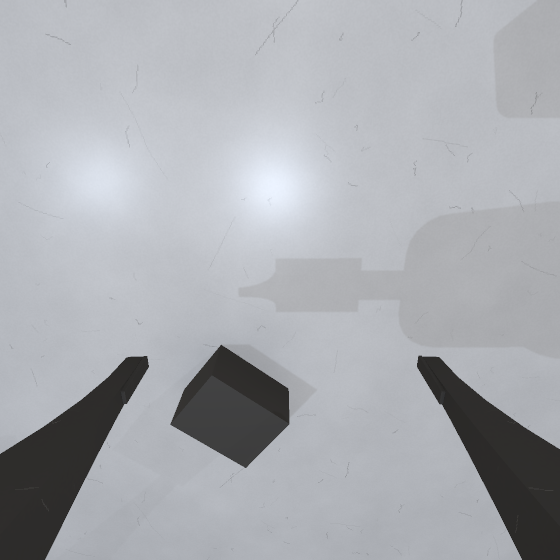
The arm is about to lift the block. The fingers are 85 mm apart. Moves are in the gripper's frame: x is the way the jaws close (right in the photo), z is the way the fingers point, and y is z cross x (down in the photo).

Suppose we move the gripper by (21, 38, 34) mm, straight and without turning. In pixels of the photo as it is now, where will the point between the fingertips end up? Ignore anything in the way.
(331, 391)

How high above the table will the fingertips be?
18 mm

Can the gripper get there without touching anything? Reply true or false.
false
